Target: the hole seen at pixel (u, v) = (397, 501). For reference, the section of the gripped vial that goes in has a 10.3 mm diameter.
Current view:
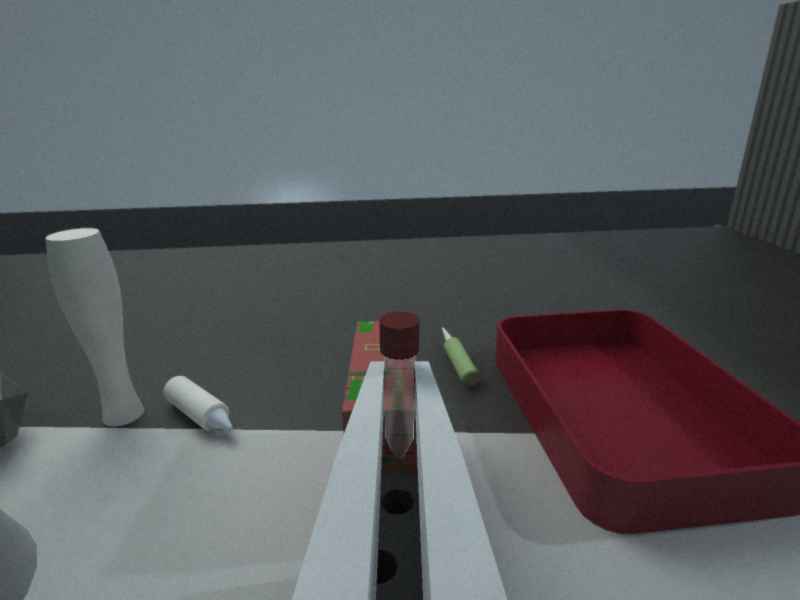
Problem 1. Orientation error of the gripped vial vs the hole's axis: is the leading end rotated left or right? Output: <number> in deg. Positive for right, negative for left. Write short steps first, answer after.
Leading end at [399, 456]
50 mm back along its center line: [399, 334]
If it were straight, that would be at [396, 333]
The difference has a component of 3.4 px right
At about 3.09 px/mm, that's 3.4 / 3.09 = 1.1 mm
Its rear end leans asin(1.1 / 50) = 1° that way, so its leading end points left
Answer: -1
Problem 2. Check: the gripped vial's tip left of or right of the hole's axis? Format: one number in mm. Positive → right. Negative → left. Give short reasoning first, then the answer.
Leading end at [399, 456], hole at [397, 501]
Gap along the axis ≈ 10.6 mm
Pushed straight in, it lands at [400, 479]
Its miss has a component of 3.2 px right
Scale that way ≈ 2.78 px/mm
Offset = 3.2 / 2.78 = 1.2 mm
Answer: 1.2
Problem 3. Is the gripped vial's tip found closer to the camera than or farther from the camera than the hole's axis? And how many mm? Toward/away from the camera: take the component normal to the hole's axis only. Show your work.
Leading end at [399, 456], hole at [397, 501]
Gap along the axis ≈ 10.6 mm
Pushed straight in, it lands at [400, 479]
Its miss has a component of 21.8 px farther from the camera
Scale that way ≈ 2.09 px/mm
Offset = 21.8 / 2.09 = 10.4 mm
Answer: Farther, 10.4 mm
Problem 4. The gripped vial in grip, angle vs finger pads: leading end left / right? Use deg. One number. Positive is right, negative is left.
0
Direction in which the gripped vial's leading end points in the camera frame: [0.00, 0.92, 0.39]
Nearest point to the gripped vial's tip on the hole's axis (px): [396, 478]
